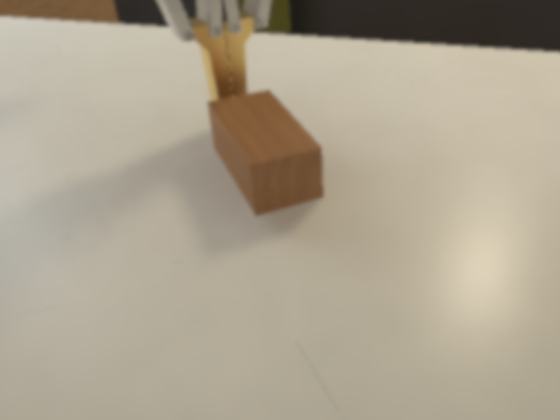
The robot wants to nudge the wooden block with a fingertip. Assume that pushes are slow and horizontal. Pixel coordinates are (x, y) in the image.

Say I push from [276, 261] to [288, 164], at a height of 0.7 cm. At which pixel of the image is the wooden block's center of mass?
[263, 147]

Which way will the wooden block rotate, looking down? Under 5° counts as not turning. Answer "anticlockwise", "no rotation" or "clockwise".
anticlockwise
